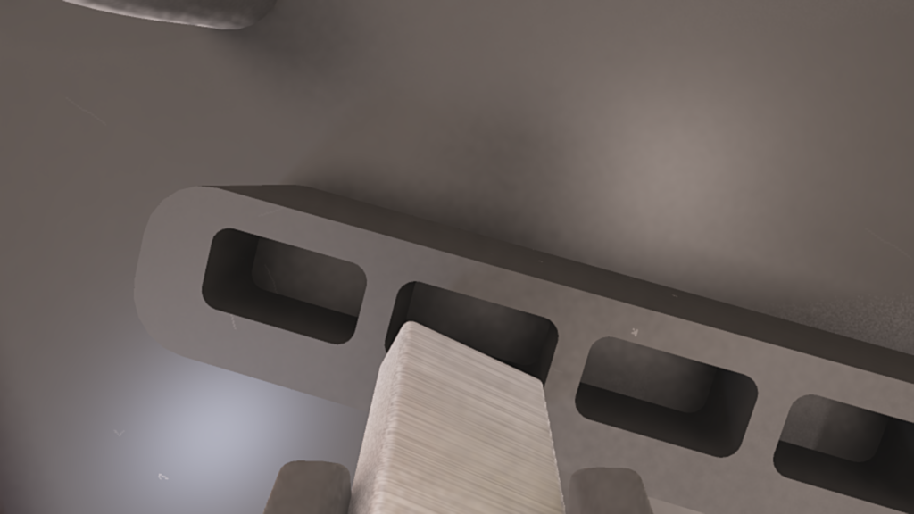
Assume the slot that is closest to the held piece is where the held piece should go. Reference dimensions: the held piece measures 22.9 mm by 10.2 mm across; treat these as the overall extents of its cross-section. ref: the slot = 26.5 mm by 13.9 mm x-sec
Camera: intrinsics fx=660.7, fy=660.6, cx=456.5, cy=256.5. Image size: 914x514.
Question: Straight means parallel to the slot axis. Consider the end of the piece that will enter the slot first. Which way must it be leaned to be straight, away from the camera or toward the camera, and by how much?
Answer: Away from the camera, 14°
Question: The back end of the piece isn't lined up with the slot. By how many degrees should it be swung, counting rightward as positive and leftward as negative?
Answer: -9°
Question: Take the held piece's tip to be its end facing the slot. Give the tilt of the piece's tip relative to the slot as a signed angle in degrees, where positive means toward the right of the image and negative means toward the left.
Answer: -9°
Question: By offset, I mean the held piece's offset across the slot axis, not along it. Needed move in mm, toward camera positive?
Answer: 3.6 mm
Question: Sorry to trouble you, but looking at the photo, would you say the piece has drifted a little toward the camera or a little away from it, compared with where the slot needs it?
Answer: away
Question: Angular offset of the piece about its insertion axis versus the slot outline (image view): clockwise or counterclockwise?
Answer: clockwise
